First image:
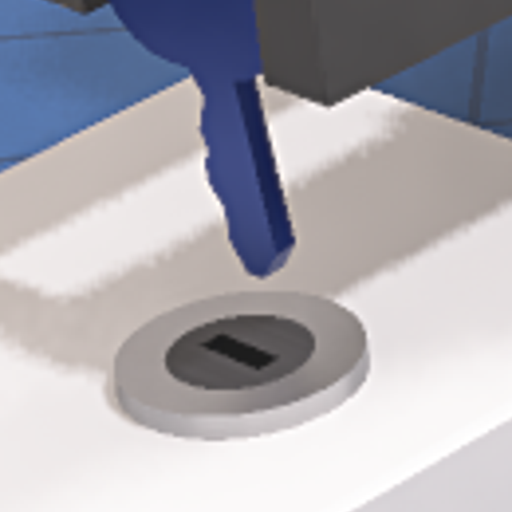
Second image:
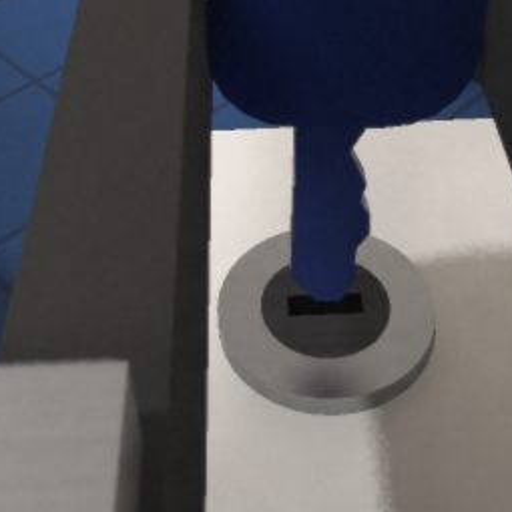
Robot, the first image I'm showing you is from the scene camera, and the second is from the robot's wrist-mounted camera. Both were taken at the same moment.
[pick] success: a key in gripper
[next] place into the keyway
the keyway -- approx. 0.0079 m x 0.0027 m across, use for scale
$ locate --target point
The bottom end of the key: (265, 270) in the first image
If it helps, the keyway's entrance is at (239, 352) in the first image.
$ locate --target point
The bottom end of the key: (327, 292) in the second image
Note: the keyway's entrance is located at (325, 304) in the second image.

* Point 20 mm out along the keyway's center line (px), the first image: (210, 151)
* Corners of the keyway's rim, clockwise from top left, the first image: (199, 345), (221, 333), (280, 358), (258, 370)
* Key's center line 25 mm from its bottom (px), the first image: (203, 20)
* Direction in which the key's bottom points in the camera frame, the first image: [0.22, 0.92, 0.33]
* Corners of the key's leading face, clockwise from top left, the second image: (314, 283), (337, 283), (339, 301), (316, 301)
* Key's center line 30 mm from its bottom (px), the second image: (342, 27)
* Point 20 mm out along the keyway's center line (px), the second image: (321, 157)
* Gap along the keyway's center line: 6.4 mm
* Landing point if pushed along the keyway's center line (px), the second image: (328, 337)
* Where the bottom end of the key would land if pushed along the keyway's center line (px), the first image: (274, 333)
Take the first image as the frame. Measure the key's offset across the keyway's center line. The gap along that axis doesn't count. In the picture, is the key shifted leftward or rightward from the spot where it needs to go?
It's shifted rightward.
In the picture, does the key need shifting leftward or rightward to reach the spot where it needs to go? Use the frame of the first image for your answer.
It needs shifting leftward.
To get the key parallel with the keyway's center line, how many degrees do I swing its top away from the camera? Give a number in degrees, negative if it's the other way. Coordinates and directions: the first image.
-1
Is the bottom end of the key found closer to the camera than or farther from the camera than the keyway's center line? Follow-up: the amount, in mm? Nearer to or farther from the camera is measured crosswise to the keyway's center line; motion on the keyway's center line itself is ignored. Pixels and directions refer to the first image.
Farther, 2.5 mm
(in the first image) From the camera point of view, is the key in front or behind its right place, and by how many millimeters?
Behind, 2.5 mm
